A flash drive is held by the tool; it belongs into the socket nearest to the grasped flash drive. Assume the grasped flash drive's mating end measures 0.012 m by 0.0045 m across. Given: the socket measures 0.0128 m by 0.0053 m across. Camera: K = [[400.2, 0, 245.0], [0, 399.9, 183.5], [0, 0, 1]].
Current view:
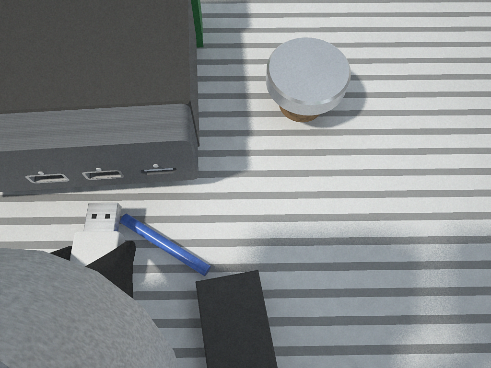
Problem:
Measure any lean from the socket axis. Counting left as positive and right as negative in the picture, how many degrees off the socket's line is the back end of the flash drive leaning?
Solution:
5°

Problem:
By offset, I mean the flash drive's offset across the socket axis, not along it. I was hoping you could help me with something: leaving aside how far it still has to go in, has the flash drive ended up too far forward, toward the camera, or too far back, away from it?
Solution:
back

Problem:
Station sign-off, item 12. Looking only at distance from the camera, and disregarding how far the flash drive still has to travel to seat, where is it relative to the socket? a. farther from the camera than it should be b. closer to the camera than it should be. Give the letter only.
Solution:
a

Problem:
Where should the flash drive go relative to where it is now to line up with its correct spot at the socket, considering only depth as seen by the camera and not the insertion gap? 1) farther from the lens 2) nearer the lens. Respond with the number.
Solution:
2

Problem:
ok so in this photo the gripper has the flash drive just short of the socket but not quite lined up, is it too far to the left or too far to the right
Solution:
too far to the right

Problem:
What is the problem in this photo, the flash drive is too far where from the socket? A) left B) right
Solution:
B

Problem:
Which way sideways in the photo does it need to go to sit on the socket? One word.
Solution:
left
